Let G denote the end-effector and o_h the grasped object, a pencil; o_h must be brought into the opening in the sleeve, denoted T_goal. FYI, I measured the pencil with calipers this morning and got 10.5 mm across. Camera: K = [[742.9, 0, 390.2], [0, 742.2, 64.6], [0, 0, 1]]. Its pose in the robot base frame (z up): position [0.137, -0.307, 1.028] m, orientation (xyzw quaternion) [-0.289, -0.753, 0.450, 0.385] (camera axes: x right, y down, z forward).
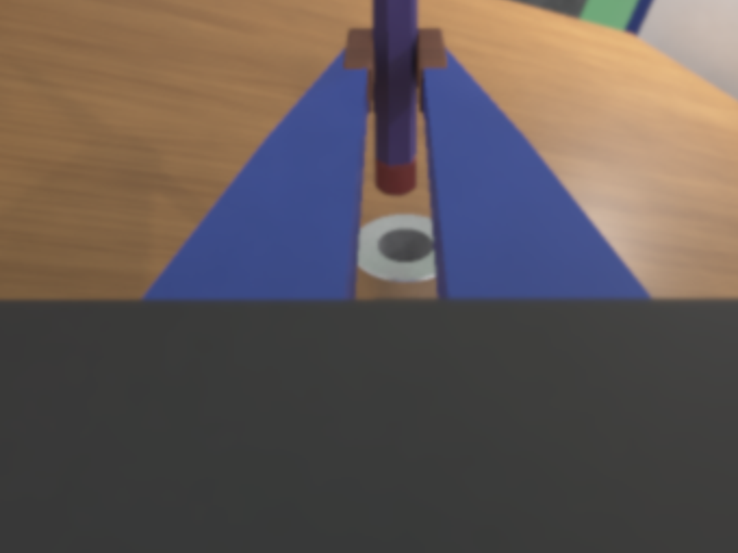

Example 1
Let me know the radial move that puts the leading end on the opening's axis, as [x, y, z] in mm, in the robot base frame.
[1.0, 3.4, 0.6]
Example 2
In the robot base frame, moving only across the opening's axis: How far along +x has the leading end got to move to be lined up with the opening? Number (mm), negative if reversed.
1.0
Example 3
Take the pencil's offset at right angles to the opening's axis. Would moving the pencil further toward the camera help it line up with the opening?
Yes
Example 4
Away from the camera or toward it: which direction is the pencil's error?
Away from the camera.
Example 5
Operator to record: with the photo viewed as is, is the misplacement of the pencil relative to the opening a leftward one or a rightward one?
Leftward
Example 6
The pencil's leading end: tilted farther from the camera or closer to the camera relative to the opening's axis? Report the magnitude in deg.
0°
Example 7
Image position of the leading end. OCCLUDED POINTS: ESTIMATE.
(395, 187)
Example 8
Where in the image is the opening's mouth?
(405, 244)
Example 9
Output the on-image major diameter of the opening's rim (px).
56
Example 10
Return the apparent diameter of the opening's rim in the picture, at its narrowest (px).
34
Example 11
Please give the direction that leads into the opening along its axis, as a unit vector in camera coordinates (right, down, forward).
[0.01, 0.92, 0.38]
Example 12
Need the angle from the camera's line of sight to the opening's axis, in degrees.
54
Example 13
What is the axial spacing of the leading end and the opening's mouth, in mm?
15.3
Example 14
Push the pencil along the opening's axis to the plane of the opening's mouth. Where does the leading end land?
(396, 238)
